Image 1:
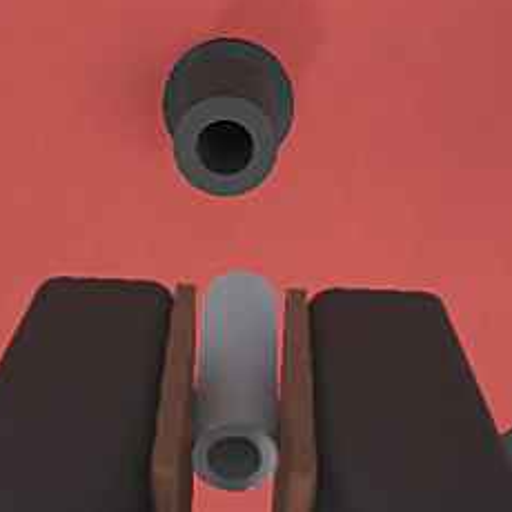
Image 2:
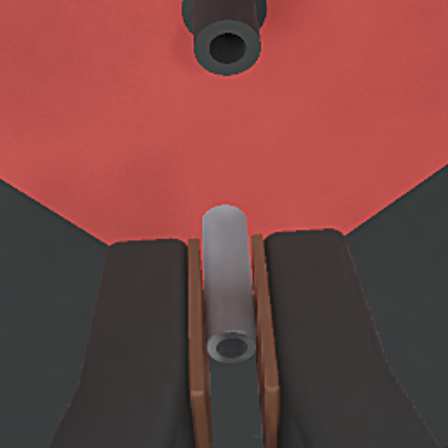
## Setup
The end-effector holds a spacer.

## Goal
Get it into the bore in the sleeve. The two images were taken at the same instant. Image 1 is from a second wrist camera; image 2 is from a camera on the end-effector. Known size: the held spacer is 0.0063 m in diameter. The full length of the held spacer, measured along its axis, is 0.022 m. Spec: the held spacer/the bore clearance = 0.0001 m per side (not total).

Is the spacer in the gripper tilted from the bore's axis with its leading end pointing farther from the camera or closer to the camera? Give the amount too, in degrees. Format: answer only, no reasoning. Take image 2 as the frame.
0°
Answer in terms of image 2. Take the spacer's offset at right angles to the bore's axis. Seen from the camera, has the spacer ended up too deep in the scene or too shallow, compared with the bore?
Too deep
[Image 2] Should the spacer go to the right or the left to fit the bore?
It should go to the right.
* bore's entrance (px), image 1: [225, 147]
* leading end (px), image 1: [240, 304]
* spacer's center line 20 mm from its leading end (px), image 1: [234, 445]
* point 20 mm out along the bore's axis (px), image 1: [219, 227]
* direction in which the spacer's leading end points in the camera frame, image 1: [0.03, -0.60, 0.80]
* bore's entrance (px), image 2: [227, 48]
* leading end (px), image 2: [224, 221]
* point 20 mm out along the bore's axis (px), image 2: [233, 121]
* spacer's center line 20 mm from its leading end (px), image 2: [231, 337]
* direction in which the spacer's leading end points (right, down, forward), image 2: [-0.03, -0.58, 0.81]
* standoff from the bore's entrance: 39.2 mm
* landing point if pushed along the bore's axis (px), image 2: [214, 60]
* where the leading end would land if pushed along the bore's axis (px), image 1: [247, 127]
